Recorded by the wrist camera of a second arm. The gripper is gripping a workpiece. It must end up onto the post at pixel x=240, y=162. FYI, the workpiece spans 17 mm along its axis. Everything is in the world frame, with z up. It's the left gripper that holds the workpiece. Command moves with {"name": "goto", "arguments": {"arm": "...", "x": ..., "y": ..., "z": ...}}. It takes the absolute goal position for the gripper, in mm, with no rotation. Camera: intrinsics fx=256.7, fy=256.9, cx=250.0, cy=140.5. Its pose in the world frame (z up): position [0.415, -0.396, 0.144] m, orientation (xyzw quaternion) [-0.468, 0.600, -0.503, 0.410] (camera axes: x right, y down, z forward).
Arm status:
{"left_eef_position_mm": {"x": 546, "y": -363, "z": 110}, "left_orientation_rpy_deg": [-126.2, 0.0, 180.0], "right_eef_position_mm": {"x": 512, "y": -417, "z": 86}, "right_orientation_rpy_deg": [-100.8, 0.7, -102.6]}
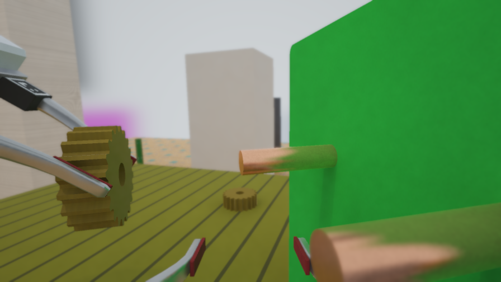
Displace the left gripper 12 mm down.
{"name": "goto", "arguments": {"arm": "left", "x": 546, "y": -363, "z": 98}}
